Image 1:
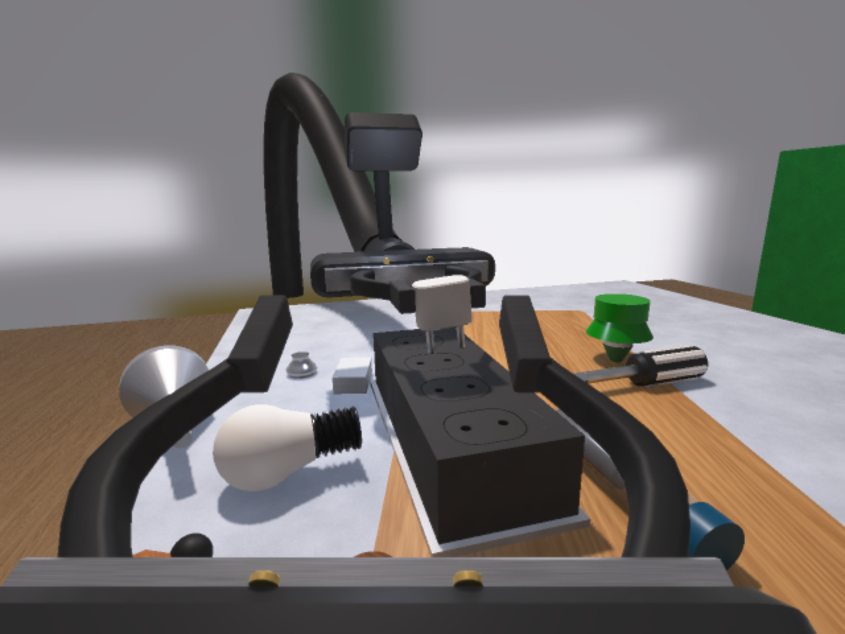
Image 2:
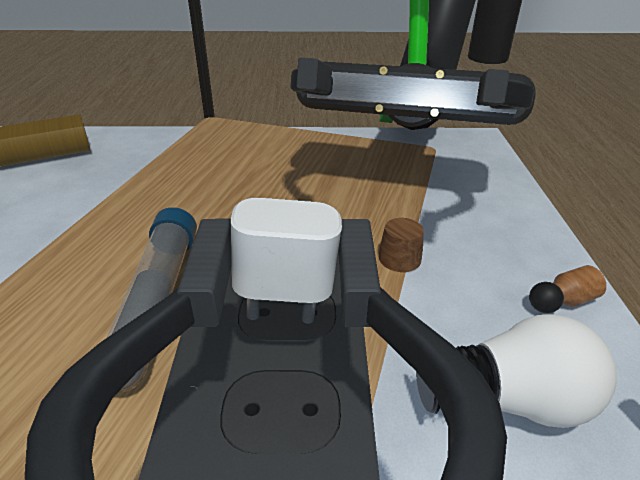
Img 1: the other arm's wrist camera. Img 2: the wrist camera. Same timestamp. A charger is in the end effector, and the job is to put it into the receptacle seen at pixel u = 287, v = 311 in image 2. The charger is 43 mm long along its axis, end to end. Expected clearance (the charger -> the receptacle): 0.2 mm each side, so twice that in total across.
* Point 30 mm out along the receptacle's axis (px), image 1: (455, 338)
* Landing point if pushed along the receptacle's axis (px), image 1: (446, 375)
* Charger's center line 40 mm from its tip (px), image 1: (440, 285)
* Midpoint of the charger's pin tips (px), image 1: (446, 350)
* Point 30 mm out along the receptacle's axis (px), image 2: (284, 252)
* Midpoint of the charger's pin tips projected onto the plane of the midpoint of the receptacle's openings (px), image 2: (282, 349)
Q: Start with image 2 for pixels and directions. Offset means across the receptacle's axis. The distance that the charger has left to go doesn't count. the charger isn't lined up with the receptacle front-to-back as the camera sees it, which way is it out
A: forward, toward the camera
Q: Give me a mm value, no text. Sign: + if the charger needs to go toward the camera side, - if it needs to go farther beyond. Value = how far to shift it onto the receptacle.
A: -19.3
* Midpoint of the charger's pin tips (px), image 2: (280, 318)
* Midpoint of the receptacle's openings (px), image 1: (455, 388)
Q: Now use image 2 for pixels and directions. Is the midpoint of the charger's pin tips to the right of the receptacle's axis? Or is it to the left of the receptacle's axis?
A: Left
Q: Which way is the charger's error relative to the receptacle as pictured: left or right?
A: Left
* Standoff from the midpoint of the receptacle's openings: 16.3 mm
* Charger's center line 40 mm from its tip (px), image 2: (286, 223)
